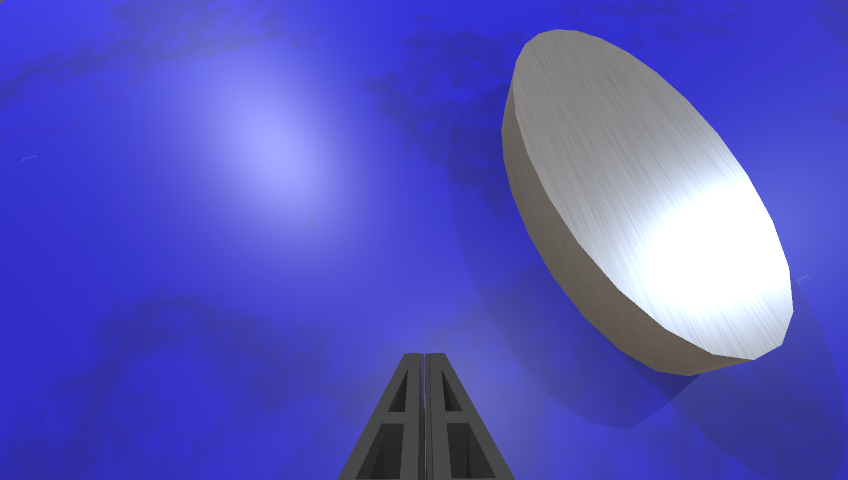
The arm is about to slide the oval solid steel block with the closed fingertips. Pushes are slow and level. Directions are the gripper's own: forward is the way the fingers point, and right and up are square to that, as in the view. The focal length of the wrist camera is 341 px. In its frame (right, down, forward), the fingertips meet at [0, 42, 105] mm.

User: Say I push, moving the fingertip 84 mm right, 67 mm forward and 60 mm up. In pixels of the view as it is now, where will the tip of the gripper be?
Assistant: [613, 159]

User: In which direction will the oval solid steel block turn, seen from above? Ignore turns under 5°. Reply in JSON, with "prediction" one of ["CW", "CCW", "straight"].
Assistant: {"prediction": "straight"}

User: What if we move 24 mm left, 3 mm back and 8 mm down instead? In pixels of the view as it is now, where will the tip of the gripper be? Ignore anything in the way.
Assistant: [346, 404]

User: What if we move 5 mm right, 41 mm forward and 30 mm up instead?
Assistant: [435, 243]
